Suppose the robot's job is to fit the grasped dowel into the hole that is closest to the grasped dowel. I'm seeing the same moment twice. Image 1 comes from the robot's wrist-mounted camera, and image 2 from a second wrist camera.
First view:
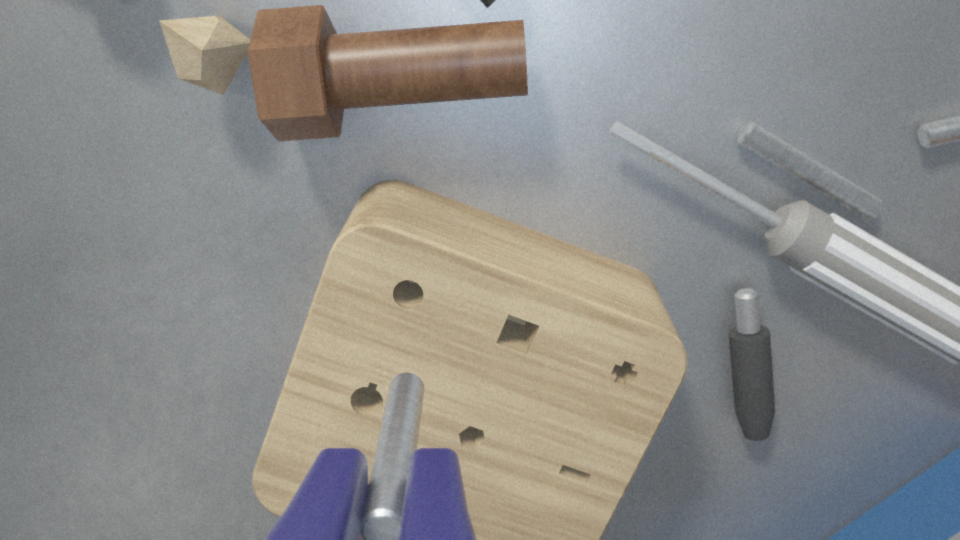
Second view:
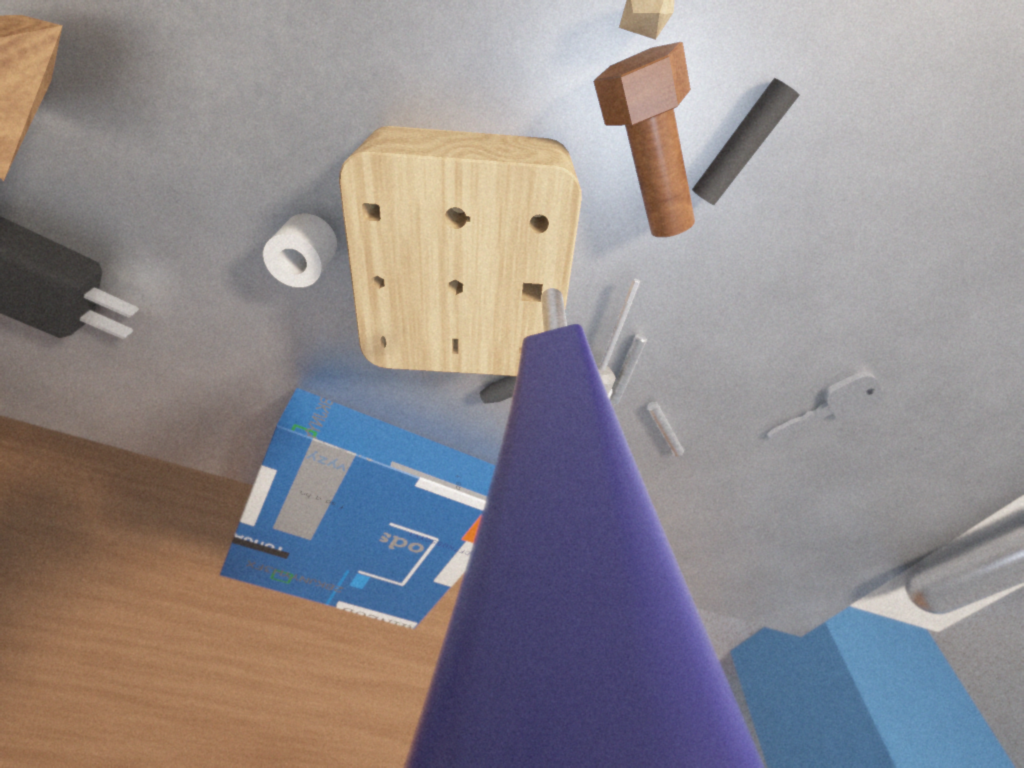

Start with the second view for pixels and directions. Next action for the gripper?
Shift the grasped dowel 1.4 mm left and 3.8 mm toward the camera. Then push it straight in.
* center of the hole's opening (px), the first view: [408, 294]
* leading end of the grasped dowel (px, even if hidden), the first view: [407, 387]
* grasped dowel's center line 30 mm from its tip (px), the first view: [389, 494]
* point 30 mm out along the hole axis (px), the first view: [391, 356]
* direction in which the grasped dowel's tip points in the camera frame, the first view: [0.00, -0.34, 0.94]
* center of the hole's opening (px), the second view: [539, 224]
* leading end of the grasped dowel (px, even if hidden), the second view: [551, 296]
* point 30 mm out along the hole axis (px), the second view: [542, 263]
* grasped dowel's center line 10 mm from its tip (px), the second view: [554, 316]
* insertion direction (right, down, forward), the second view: [0.01, -0.60, 0.80]
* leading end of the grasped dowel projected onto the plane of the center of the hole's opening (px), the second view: [544, 234]
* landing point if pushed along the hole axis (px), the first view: [426, 291]
